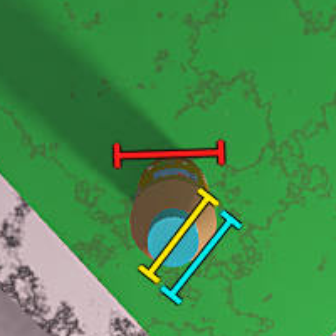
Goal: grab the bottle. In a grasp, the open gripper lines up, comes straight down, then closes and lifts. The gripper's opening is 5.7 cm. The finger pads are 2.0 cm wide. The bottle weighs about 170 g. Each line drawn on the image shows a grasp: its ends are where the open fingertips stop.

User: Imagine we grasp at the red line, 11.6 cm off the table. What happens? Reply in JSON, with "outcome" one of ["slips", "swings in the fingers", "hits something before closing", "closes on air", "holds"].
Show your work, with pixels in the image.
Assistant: Open fingertips: (117, 155) and (221, 152)
Way in: clear.
Between the pads: nothing. They close 2.0 cm to the side of it.
Answer: {"outcome": "closes on air"}
